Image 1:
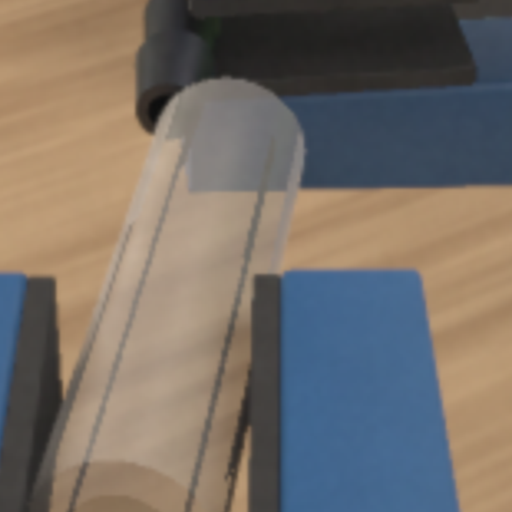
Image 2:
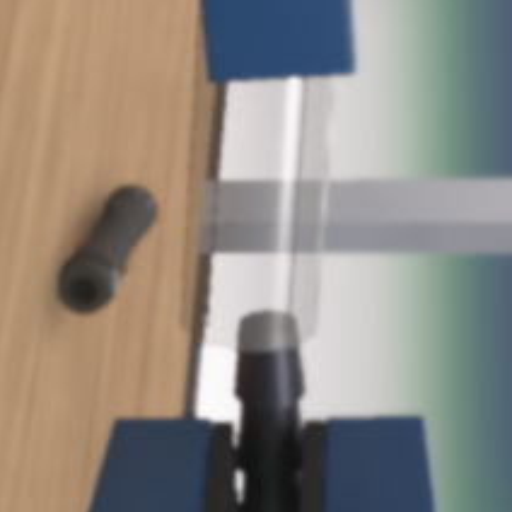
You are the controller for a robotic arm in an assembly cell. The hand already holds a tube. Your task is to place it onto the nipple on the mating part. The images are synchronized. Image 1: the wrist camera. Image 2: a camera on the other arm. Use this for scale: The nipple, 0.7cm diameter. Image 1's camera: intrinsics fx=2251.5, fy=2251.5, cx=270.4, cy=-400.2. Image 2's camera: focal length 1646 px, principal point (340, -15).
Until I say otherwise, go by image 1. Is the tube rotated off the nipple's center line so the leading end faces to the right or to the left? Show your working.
Leading end at (230, 144)
30 mm back along its center line: (169, 364)
If it were straight, that would be at (204, 399)
The difference has a component of 38.6 px to the left
At about 14.6 px/mm, that's 38.6 / 14.6 = 2.6 mm
Its back end leans asin(2.6 / 30) = 5° that way, so its leading end points to the right
=> Right
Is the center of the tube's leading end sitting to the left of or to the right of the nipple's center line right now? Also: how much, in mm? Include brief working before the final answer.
Leading end at (230, 144), nipple at (168, 111)
Gap along the axis ≈ 2.3 mm
Pushed straight on, it lands at (232, 128)
Its miss has a component of 65.2 px to the right
Scale that way ≈ 12.2 px/mm
Offset = 65.2 / 12.2 = 5.3 mm
=> 5.3 mm right
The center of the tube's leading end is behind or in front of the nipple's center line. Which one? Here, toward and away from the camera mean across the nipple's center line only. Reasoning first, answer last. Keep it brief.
Image 1: leading end at (230, 144), nipple at (168, 111)
Image 2: leading end at (248, 326), nipple at (267, 322)
Let g be the gap along the axis, d the offset away from image 1's camera, and s the offset to the right in image 1
s ≈ 5.3 mm
In image 1 it looks 1.8 mm out along the axis: 0.56 g + 0.83 d - 0.02 s = 1.8
In image 2 it looks -0.2 mm out along the axis: 0.9 g + 0.08 d - 0.44 s = -0.2
Solving: g = 2.3 mm, d = 0.7 mm
=> Behind
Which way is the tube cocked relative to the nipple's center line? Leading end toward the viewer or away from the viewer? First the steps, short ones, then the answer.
If it were straight, the tube would be seen about 35° from end-on
It's seen about 30° from end-on
Its back end leans 35 - 30 = 5° toward the viewer, so its leading end points away from the viewer
=> Away
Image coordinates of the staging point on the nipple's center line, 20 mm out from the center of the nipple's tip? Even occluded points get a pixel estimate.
(145, 266)
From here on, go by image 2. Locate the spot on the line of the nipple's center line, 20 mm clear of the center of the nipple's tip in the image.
(261, 118)
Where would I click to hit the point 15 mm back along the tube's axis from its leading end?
(258, 164)
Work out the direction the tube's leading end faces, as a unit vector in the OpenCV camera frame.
[-0.07, 0.98, 0.18]
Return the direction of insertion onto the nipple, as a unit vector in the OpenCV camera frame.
[0.02, 0.97, 0.26]
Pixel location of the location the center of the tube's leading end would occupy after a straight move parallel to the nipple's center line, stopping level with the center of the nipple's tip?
(249, 349)
